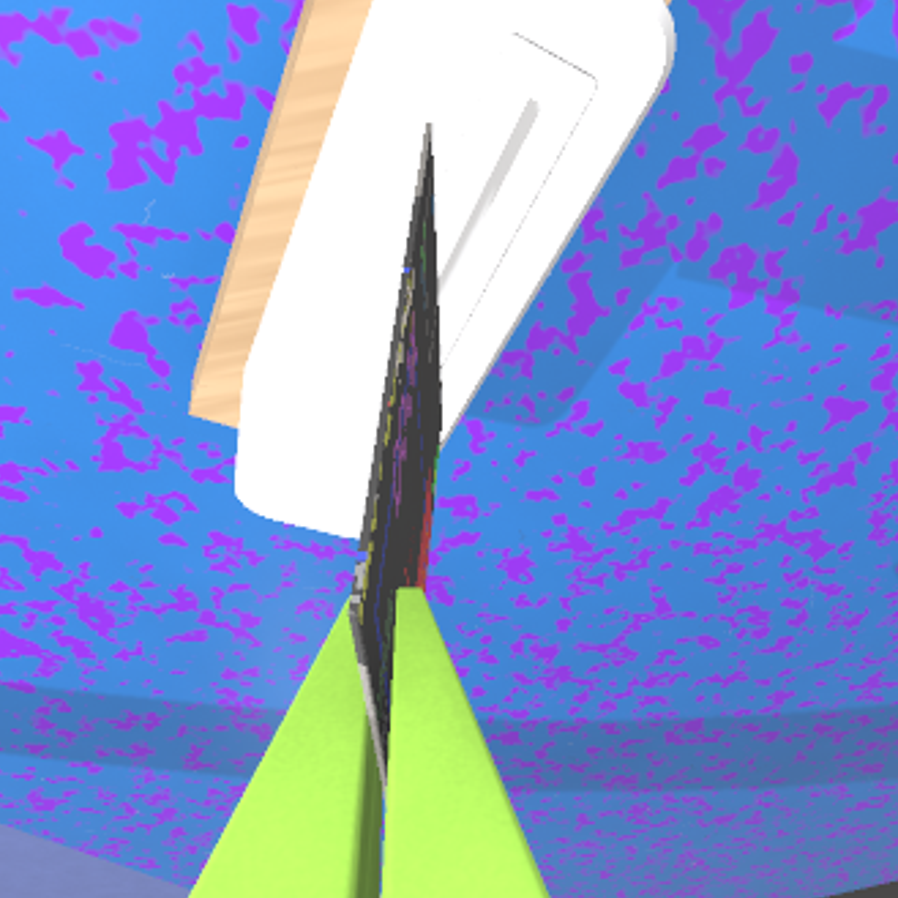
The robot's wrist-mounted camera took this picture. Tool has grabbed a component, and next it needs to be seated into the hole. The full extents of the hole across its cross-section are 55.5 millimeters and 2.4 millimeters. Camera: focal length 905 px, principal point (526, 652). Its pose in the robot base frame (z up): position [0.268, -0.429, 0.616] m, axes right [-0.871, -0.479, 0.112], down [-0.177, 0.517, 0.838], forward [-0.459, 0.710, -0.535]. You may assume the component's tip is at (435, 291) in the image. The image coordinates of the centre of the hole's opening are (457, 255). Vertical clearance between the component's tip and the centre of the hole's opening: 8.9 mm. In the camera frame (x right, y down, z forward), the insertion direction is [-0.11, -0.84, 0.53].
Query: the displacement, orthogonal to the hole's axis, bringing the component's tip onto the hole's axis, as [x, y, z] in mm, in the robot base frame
[-3.6, -2.3, 0.0]
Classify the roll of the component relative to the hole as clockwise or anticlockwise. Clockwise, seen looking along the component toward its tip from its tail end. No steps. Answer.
anticlockwise
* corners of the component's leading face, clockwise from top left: (426, 131), (432, 131), (442, 411), (437, 411)
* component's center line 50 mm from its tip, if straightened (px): (456, 520)
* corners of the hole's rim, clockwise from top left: (529, 97), (543, 105), (402, 376), (390, 372)
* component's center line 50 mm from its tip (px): (408, 517)
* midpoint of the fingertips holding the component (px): (391, 612)
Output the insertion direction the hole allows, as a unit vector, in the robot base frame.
[0.00, 0.00, -1.00]
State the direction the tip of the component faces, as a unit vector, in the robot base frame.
[-0.12, -0.04, -0.99]
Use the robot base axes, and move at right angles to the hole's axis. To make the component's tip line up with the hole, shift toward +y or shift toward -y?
-y
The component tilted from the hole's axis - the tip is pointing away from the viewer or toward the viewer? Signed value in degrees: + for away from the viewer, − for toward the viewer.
1
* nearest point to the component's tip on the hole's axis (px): (461, 288)
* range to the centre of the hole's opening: 16.9 cm
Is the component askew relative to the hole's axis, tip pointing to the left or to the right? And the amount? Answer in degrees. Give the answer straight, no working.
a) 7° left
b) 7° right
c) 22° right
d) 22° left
b
